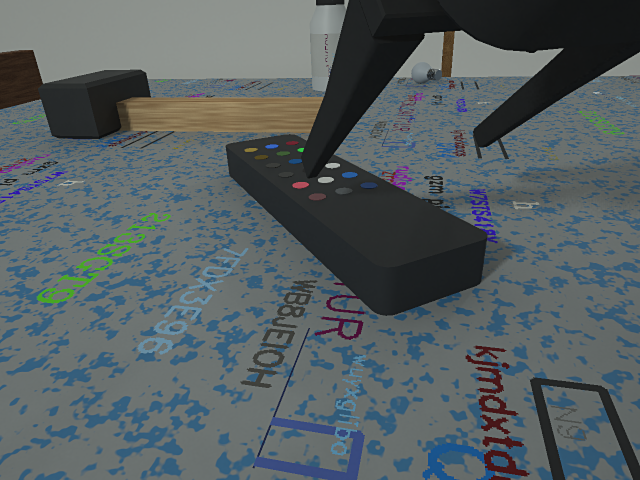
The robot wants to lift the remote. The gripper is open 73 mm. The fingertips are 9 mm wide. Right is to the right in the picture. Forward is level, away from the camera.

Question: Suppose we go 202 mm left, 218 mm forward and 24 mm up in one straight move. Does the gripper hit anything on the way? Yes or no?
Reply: No
